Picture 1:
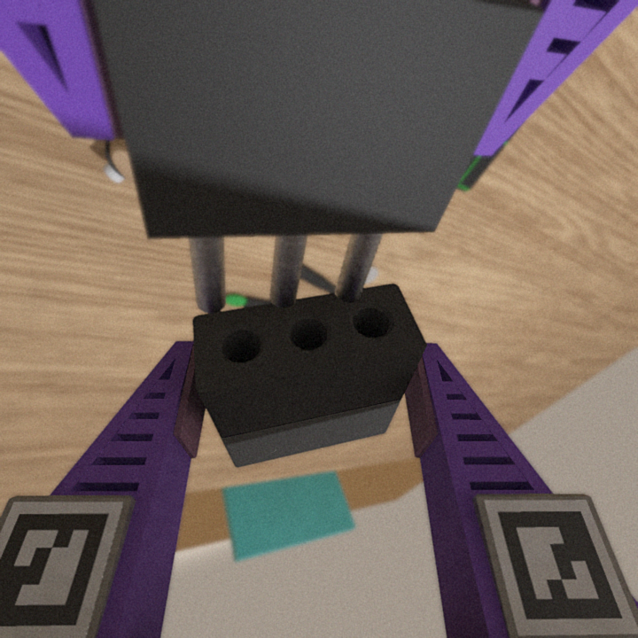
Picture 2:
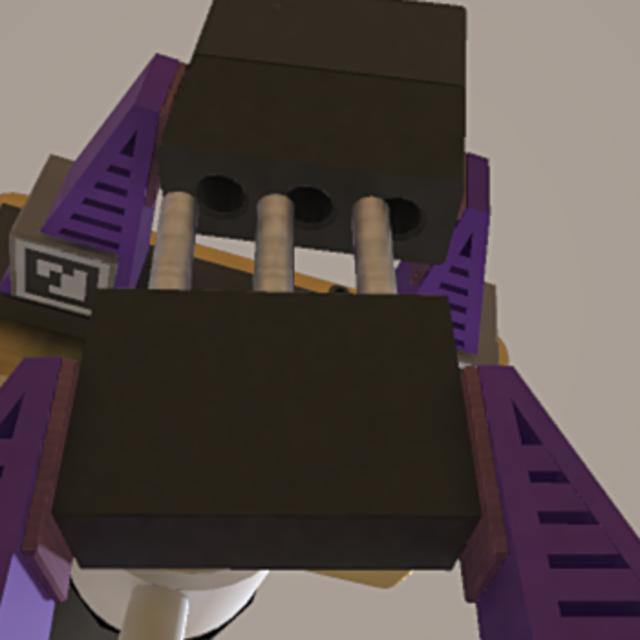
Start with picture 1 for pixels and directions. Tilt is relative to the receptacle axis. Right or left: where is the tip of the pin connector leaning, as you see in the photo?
left
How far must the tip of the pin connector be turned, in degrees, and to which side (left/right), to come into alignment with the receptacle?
7.9 degrees, right
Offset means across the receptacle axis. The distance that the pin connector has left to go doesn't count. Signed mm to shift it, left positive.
-4.3 mm
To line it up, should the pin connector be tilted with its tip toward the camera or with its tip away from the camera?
Tilt it 1.7° with its tip away from the camera.
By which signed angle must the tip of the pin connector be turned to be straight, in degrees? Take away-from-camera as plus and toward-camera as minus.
+1.7°
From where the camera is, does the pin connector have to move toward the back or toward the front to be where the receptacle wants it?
front
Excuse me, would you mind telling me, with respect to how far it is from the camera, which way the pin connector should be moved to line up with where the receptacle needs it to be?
Nearer the camera
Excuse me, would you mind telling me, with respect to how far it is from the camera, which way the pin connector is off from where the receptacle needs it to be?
Too far from the camera
